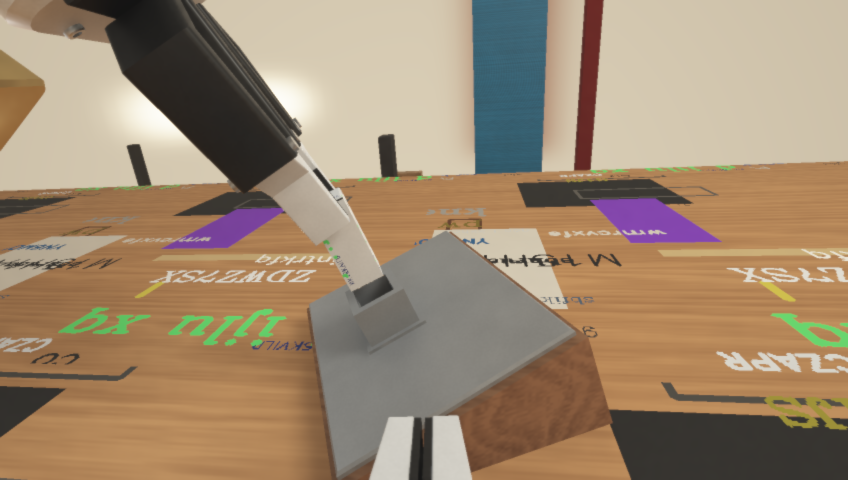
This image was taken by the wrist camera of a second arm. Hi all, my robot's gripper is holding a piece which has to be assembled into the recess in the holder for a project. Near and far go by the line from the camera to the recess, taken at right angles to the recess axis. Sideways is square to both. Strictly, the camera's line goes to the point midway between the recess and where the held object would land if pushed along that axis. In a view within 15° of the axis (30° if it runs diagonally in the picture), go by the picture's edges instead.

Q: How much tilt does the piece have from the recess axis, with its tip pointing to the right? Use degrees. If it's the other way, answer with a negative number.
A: 0
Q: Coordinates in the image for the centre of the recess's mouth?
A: (372, 290)
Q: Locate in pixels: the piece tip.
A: (365, 277)
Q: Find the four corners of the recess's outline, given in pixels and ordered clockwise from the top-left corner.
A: (352, 291), (385, 274), (394, 289), (359, 308)
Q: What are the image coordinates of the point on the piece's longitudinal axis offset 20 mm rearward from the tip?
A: (344, 236)
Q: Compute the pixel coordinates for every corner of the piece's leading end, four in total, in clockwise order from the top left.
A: (350, 277), (377, 264), (382, 276), (353, 291)
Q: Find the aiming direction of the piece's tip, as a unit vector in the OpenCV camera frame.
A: [0.37, 0.83, 0.42]
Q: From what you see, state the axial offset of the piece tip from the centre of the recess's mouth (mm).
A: 6.3 mm
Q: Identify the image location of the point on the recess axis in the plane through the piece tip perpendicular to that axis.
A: (366, 278)
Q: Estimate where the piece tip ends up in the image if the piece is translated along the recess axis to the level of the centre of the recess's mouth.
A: (372, 289)
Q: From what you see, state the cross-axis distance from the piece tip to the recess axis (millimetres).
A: 1.3 mm
